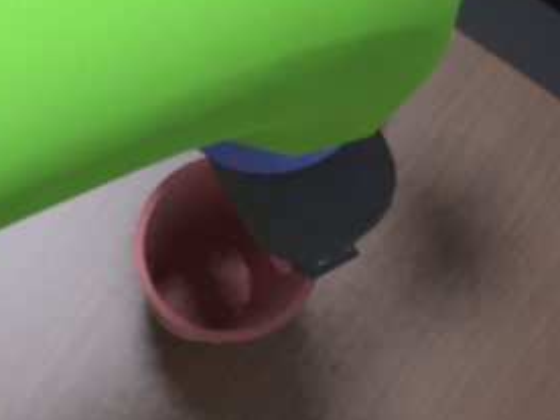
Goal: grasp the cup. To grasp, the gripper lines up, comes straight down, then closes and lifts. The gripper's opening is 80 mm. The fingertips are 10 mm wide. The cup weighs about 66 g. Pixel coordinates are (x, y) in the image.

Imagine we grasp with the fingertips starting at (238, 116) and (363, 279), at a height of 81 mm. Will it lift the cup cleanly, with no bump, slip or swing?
No
